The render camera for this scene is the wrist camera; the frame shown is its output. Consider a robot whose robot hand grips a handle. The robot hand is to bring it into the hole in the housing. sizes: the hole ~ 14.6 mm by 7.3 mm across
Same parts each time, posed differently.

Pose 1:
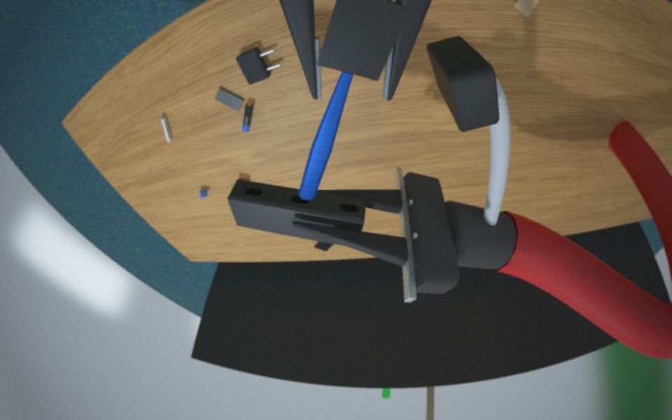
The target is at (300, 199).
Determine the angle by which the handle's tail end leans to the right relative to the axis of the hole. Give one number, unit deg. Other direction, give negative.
11

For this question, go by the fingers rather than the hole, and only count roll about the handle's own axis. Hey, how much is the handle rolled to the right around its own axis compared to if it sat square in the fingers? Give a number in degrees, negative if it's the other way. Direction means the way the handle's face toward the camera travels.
0

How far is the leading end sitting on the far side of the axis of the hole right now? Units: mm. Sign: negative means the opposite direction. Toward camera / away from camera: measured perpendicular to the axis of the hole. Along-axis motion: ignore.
-6.7
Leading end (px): (305, 197)
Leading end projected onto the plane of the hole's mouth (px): (305, 206)
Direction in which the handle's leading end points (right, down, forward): [-0.28, 0.56, 0.78]

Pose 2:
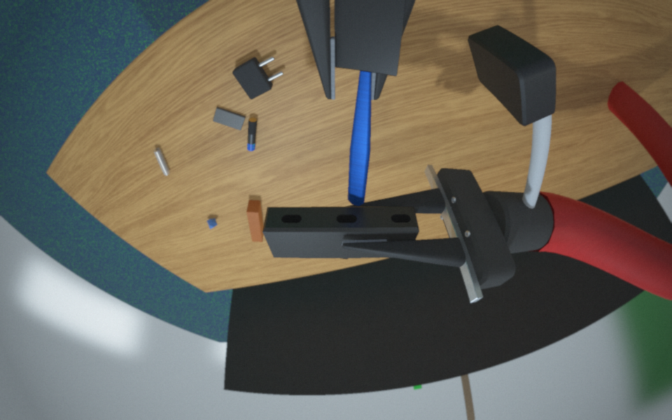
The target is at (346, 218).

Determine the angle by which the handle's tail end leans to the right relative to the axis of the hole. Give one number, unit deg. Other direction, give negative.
0

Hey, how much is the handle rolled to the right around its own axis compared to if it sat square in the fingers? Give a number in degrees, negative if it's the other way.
-18

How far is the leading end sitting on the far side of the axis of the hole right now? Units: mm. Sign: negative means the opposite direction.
14.2
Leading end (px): (355, 203)
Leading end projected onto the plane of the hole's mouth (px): (355, 203)
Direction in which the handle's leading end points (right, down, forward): [0.00, 0.61, 0.79]

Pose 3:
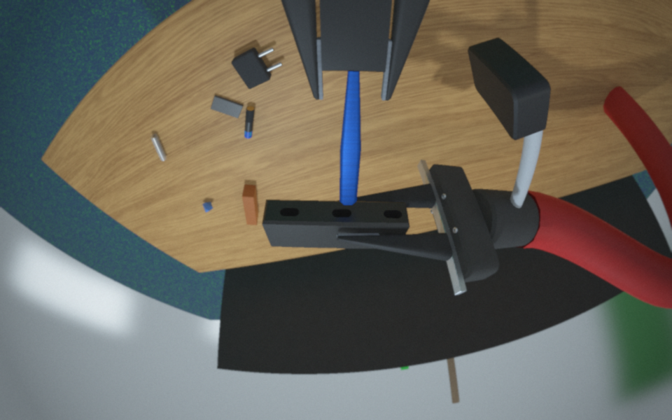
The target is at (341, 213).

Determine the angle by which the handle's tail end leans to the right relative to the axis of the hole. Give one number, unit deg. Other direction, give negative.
-3

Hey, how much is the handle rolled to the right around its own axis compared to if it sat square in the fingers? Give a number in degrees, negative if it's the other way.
0

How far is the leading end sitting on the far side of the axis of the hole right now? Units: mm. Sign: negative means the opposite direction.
4.8
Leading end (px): (347, 203)
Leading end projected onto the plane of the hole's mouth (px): (347, 208)
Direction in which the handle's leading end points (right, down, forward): [0.00, 0.61, 0.79]

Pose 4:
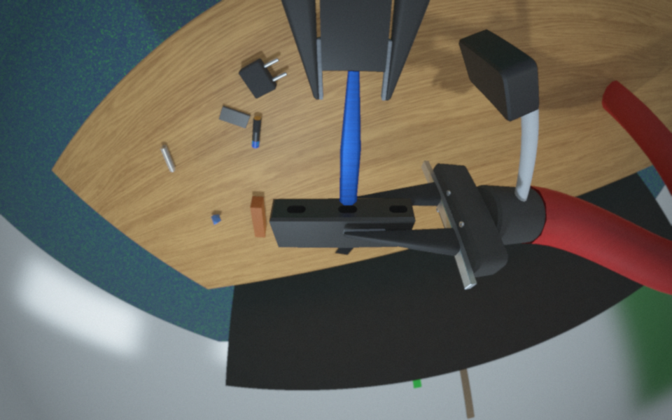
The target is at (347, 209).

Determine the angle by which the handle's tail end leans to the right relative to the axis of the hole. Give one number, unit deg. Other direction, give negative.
0

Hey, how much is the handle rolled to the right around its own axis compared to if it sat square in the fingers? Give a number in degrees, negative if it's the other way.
0

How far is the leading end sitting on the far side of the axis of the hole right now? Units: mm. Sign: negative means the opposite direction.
0.0
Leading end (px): (347, 203)
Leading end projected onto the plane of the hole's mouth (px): (347, 209)
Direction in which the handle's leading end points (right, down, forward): [0.00, 0.61, 0.79]

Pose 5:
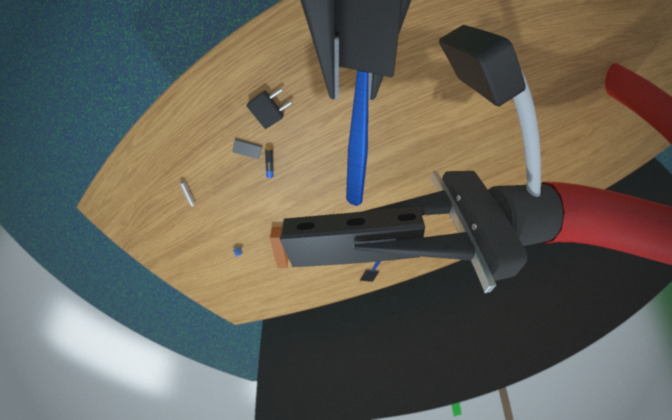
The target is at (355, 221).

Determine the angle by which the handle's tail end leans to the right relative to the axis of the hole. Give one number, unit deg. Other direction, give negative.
7

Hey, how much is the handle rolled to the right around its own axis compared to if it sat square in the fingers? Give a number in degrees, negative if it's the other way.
-26

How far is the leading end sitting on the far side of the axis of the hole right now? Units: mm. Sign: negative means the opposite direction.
5.6
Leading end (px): (353, 203)
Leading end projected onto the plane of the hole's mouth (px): (355, 216)
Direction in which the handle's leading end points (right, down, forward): [0.00, 0.61, 0.79]
